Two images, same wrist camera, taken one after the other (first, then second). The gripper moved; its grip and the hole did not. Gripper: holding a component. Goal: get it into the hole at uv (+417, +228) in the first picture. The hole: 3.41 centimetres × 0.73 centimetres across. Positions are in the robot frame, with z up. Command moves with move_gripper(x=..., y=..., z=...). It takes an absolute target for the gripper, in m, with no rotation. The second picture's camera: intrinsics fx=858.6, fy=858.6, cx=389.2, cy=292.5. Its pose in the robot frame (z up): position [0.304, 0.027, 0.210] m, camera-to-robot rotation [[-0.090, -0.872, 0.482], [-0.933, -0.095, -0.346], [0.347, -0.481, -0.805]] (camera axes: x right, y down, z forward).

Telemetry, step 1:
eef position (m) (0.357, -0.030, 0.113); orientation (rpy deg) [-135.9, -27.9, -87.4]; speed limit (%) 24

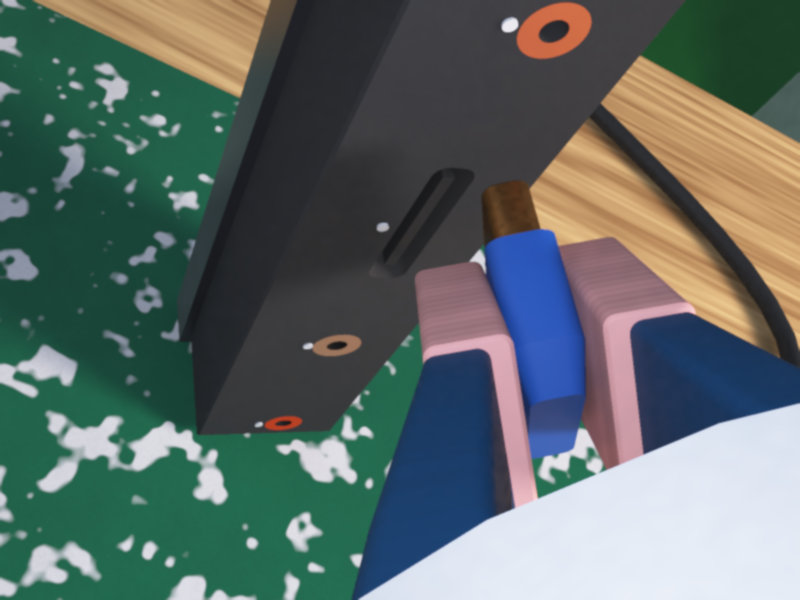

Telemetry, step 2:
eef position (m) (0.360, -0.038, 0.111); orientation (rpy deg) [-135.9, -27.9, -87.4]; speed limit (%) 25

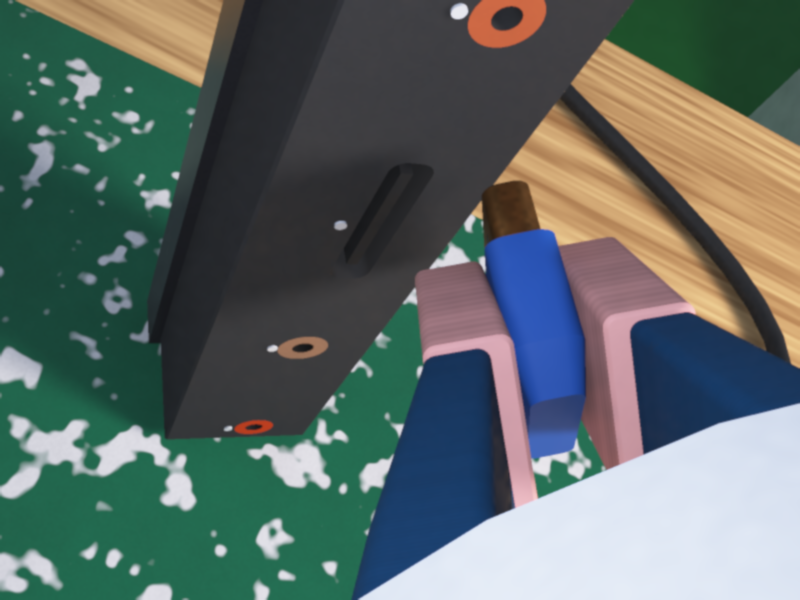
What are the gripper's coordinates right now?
(0.360, -0.038, 0.111)

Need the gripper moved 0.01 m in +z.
move_gripper(x=0.360, y=-0.038, z=0.121)

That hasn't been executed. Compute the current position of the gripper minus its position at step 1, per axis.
(0.003, -0.008, -0.002)
